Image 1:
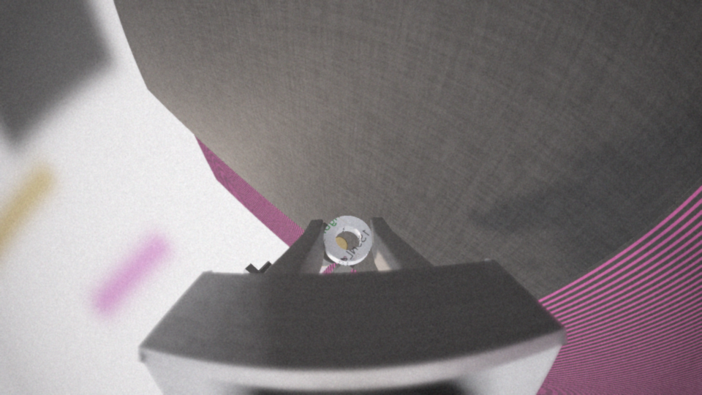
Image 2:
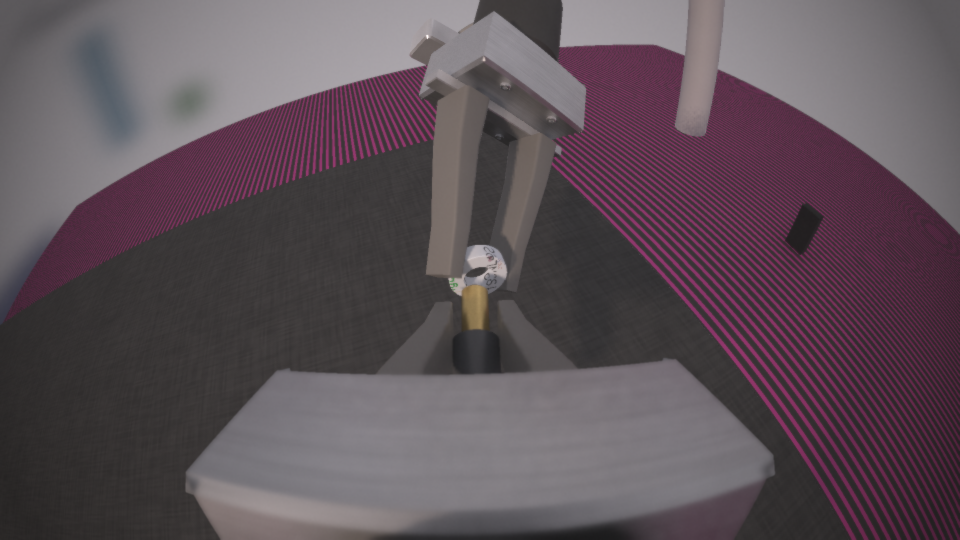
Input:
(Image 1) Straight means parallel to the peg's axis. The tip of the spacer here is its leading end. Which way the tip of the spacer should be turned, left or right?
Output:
It should be turned to the left.
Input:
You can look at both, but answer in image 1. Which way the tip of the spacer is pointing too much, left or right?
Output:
It points too much to the right.
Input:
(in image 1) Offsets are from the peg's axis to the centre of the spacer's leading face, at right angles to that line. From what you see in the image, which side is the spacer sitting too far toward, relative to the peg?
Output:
The right
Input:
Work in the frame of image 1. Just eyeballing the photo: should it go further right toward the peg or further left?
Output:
It should go further left.
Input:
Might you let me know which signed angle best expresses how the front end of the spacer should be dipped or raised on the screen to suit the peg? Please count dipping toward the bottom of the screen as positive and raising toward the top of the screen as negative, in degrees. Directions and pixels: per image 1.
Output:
-13°
